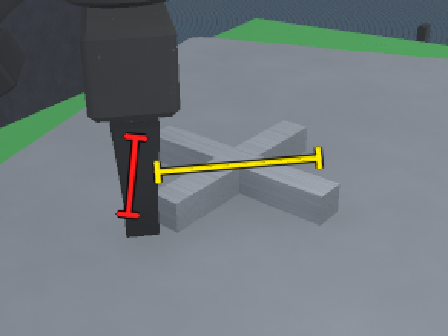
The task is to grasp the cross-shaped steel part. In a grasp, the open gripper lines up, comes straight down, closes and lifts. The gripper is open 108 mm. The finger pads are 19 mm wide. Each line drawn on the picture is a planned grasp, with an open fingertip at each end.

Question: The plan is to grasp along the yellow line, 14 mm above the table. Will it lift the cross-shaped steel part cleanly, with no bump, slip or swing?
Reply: Yes.
